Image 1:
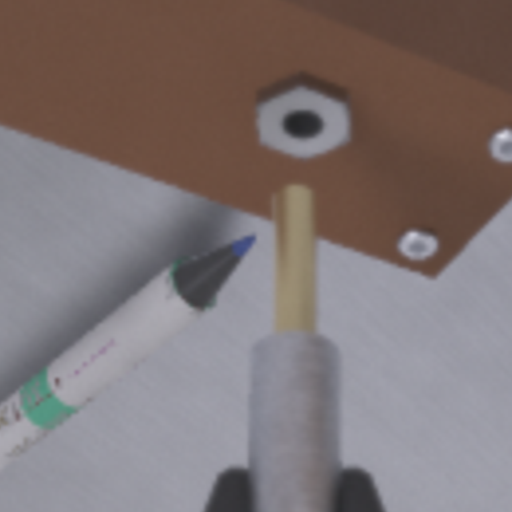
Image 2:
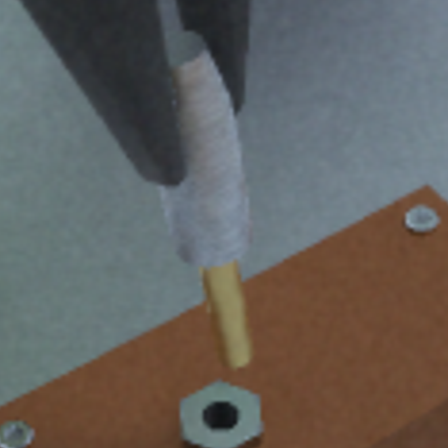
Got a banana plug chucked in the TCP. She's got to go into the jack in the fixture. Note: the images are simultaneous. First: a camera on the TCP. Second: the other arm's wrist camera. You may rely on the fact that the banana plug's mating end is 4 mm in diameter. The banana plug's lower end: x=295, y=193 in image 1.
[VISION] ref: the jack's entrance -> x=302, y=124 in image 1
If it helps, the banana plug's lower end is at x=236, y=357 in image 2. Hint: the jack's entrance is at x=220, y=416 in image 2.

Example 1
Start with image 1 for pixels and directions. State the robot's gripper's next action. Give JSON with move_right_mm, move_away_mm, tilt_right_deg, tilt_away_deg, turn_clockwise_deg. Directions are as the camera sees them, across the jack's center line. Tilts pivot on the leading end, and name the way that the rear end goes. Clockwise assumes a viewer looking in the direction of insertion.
{"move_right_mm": 0.5, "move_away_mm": 2.3, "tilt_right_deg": -2, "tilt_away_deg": -5, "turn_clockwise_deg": 0}
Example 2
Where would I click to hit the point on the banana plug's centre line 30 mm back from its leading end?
x=294, y=475
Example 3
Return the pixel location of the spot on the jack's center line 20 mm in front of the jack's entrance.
x=297, y=279
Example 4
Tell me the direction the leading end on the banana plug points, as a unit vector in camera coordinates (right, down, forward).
[-0.01, -0.85, 0.53]
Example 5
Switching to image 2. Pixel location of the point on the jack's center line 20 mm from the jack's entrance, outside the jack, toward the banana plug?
x=211, y=298
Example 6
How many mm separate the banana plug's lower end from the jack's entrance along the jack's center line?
11.3 mm
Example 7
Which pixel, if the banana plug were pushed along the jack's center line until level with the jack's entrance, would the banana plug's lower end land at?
x=240, y=420
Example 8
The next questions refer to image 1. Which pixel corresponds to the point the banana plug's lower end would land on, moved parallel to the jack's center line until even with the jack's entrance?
x=298, y=108
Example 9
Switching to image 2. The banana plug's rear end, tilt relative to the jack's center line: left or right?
Left
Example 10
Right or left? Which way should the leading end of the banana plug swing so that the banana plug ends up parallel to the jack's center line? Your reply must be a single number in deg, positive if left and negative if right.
5
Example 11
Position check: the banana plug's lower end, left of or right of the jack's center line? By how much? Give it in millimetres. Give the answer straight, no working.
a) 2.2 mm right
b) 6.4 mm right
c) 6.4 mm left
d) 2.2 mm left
a
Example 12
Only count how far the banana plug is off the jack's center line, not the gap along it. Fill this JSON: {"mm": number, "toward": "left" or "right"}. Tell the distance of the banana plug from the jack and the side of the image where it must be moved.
{"mm": 2.2, "toward": "left"}
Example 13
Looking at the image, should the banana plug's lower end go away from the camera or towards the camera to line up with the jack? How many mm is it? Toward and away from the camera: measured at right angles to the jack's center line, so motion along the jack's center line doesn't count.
Away, 0.9 mm
